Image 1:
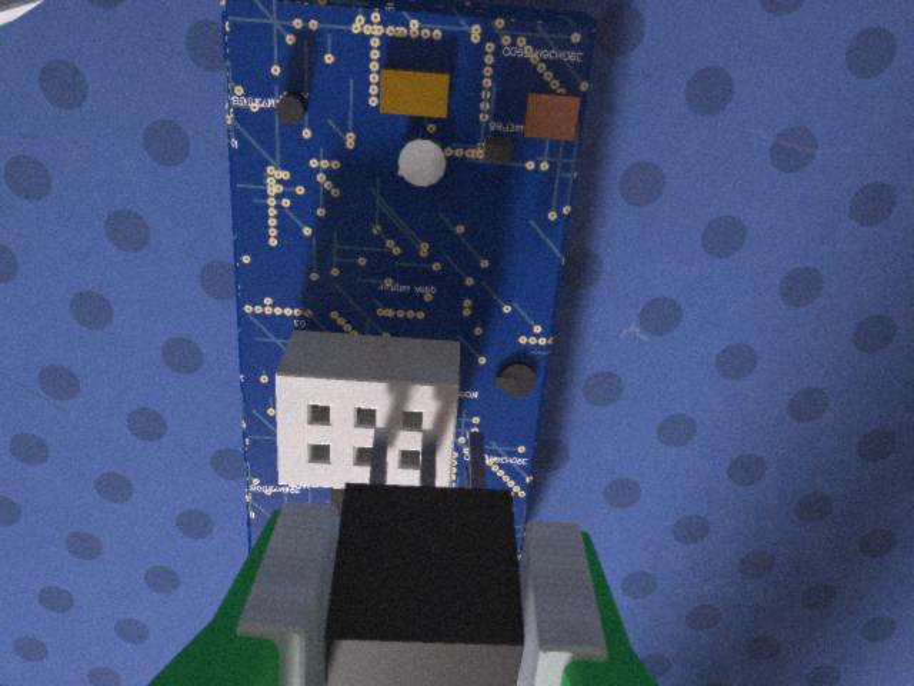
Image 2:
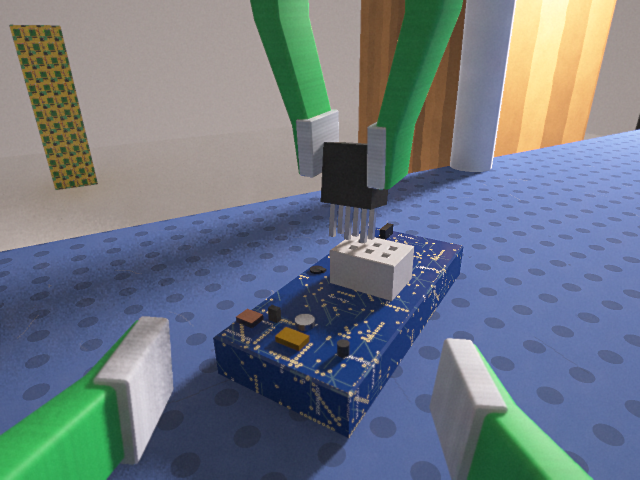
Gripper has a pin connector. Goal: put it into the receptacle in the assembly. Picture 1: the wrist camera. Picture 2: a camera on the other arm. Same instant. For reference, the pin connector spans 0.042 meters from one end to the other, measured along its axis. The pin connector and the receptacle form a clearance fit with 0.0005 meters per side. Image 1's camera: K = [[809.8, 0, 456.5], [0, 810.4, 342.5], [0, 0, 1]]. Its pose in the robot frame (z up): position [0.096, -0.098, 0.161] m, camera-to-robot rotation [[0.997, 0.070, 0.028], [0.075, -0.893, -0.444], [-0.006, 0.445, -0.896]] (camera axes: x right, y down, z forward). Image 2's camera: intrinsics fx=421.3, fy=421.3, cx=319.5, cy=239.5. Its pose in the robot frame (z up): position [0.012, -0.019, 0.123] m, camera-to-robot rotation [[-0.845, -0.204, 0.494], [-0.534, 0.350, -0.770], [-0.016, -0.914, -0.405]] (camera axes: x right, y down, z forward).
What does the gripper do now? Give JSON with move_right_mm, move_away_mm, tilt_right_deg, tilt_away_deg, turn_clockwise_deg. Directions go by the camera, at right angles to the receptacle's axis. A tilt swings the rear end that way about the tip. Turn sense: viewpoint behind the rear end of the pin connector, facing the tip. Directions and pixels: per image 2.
{"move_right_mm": 9.6, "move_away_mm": -5.4, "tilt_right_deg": -3, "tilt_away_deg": -9, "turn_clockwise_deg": 0}
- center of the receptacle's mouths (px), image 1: x=365, y=437
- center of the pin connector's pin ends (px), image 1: x=427, y=452
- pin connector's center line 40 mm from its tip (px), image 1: x=422, y=663
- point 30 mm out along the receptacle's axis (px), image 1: x=342, y=554
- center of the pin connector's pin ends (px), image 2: x=351, y=237
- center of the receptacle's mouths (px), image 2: x=372, y=247
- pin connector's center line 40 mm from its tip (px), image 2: x=357, y=149
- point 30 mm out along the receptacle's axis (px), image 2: x=374, y=183
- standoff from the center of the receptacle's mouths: 2.4 mm
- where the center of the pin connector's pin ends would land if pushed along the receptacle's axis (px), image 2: x=351, y=242
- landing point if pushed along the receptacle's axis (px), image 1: x=428, y=444
